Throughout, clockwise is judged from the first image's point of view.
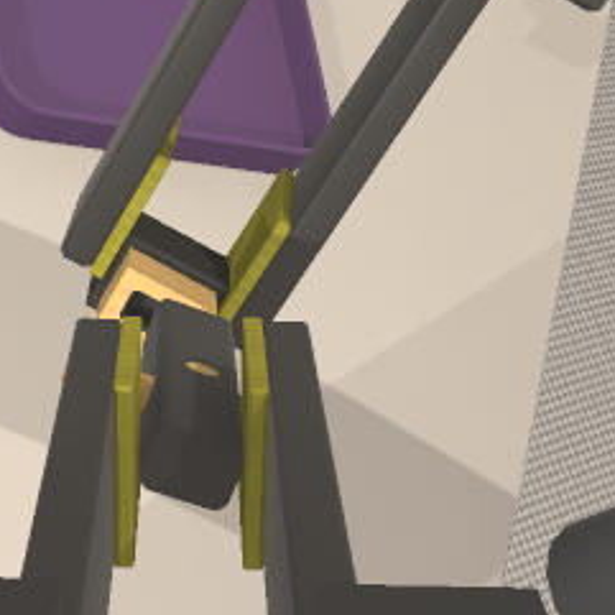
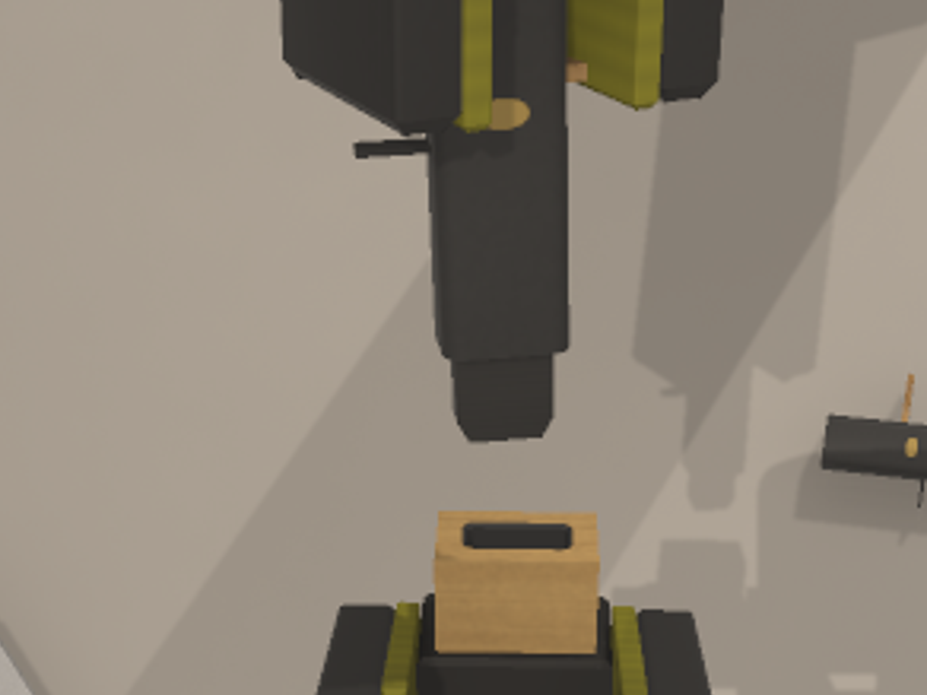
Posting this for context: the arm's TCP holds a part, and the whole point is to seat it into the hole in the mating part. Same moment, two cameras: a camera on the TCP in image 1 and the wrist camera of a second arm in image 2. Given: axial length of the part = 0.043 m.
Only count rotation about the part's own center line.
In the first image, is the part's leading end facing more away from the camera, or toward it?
away
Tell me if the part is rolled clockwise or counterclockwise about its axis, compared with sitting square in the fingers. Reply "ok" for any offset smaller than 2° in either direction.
clockwise
